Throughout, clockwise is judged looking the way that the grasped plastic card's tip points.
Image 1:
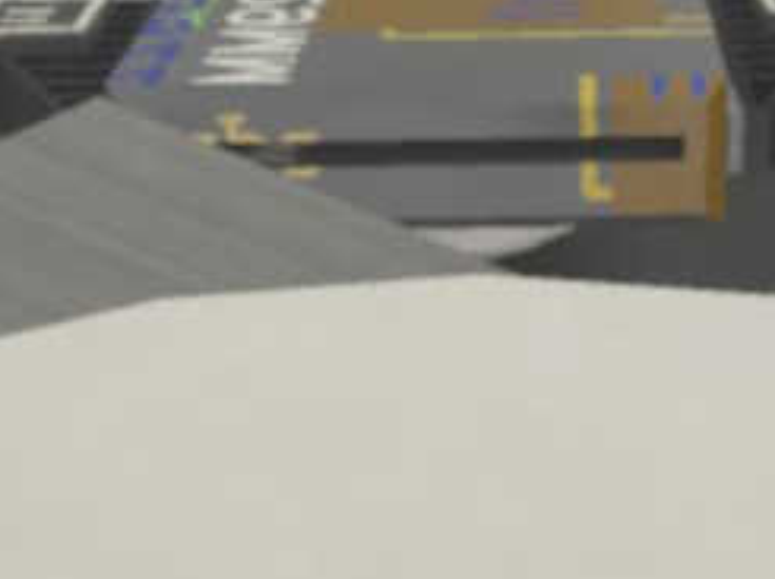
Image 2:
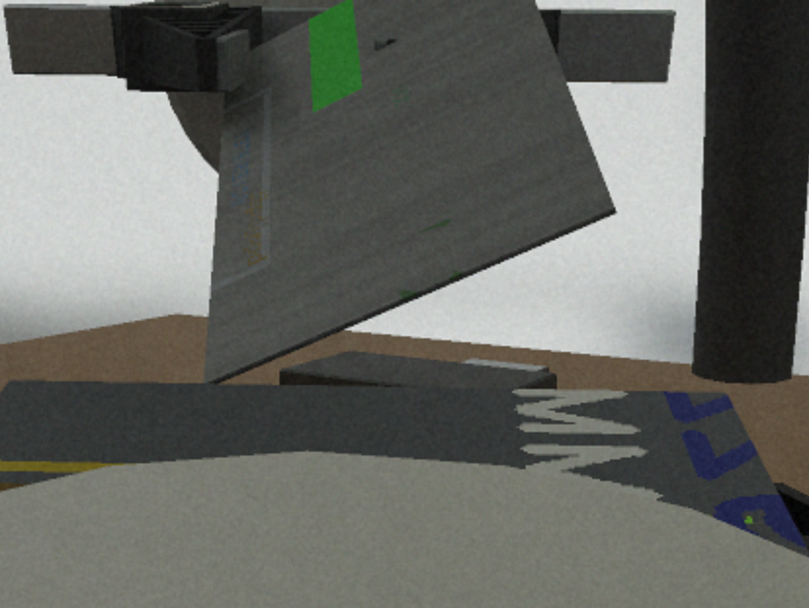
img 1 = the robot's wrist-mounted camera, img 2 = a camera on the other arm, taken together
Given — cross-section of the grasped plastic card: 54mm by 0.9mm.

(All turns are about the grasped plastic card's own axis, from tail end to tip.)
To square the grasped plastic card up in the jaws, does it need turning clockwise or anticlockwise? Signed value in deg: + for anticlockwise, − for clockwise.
25

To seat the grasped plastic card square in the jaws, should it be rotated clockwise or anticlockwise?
anticlockwise
